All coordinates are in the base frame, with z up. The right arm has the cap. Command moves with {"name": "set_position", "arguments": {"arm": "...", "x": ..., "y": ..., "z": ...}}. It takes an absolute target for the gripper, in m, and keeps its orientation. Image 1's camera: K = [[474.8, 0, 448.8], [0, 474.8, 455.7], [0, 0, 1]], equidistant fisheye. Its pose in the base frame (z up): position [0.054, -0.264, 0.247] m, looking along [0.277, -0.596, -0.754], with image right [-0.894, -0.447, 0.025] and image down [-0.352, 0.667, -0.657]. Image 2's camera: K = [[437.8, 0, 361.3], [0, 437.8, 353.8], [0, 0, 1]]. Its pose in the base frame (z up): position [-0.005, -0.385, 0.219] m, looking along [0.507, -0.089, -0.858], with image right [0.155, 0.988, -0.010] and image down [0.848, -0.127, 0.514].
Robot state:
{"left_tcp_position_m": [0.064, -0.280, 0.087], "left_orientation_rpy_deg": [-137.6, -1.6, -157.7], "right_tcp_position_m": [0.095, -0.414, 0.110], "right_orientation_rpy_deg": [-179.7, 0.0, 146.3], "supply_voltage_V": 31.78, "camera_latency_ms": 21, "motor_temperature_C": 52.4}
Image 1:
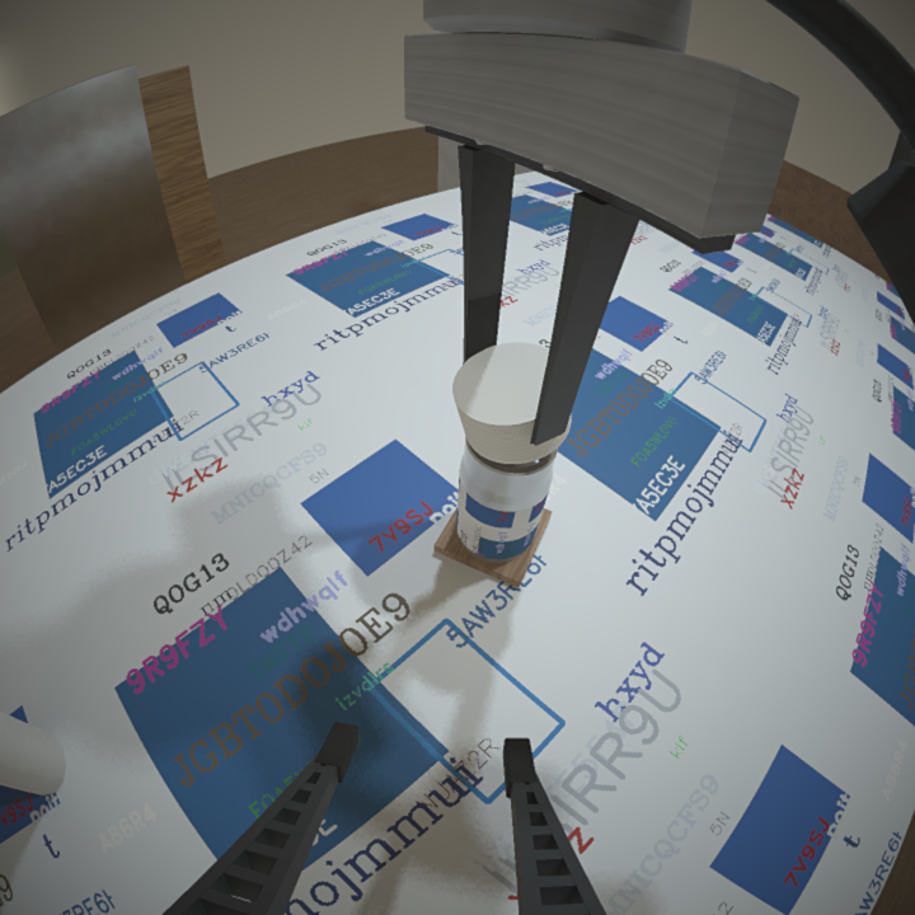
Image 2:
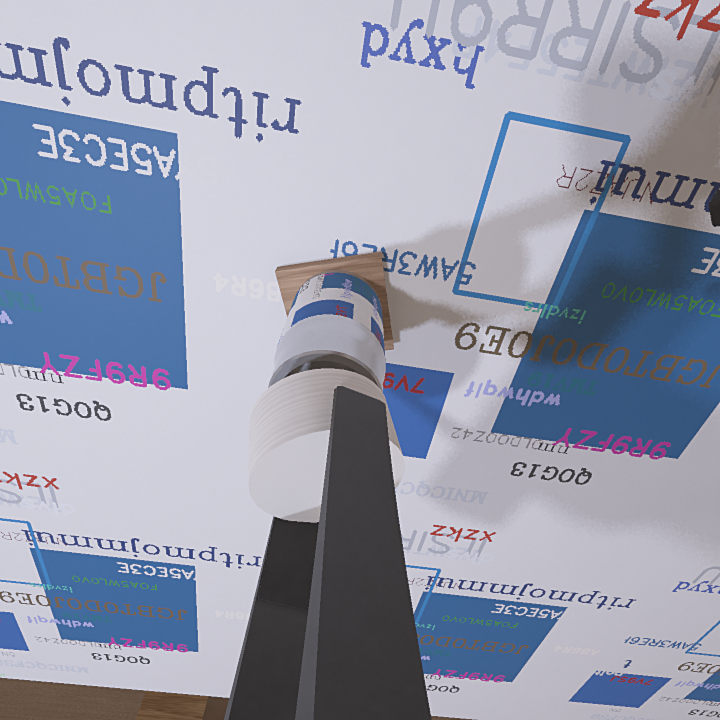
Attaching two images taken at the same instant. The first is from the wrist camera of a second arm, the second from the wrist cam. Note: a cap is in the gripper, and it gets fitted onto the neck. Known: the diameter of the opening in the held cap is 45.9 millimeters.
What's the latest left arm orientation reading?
[-137.6, -1.6, -157.7]
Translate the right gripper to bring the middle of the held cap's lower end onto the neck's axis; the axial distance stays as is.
{"name": "set_position", "arguments": {"arm": "right", "x": 0.096, "y": -0.413, "z": 0.110}}
